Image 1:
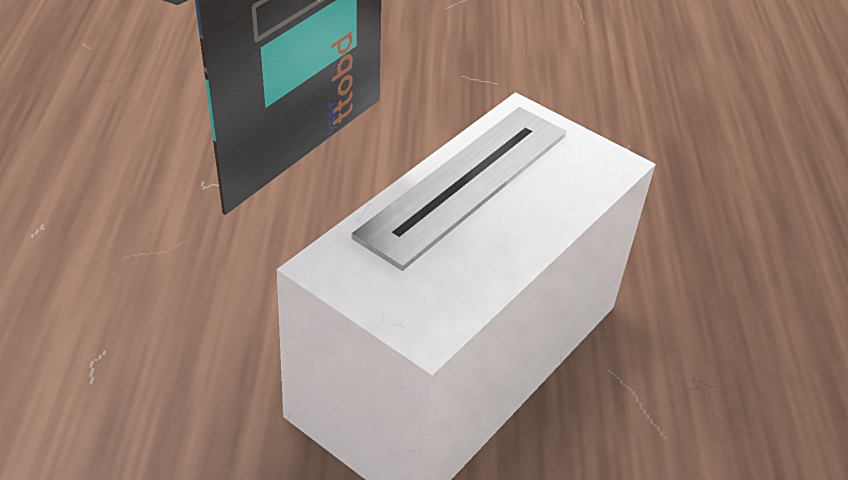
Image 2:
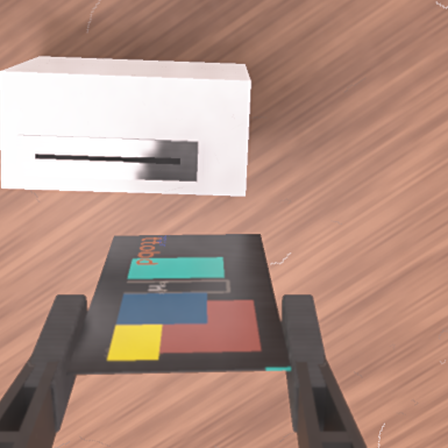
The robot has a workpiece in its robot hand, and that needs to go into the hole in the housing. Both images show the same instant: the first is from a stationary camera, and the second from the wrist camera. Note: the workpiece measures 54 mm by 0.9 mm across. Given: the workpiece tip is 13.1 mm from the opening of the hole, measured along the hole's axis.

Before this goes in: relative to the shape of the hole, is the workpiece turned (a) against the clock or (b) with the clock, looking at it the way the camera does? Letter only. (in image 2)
a

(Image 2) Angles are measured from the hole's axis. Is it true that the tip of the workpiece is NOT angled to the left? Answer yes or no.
no

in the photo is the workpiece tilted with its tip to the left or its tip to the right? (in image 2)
left

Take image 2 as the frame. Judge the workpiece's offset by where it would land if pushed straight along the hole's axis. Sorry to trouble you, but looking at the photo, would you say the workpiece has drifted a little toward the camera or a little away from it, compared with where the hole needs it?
away

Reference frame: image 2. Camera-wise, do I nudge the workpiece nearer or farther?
nearer
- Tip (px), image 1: [306, 153]
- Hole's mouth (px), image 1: [466, 178]
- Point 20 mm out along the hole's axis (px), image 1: [474, 114]
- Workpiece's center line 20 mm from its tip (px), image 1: [302, 83]
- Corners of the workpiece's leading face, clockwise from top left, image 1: [227, 210], [373, 101], [376, 103], [230, 212]
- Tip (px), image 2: [187, 235]
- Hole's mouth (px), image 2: [107, 158]
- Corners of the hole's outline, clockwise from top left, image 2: [34, 153], [180, 158], [180, 164], [34, 159]
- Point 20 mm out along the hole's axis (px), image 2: [98, 173]
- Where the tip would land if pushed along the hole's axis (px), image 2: [189, 223]
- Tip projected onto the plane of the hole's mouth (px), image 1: [306, 195]
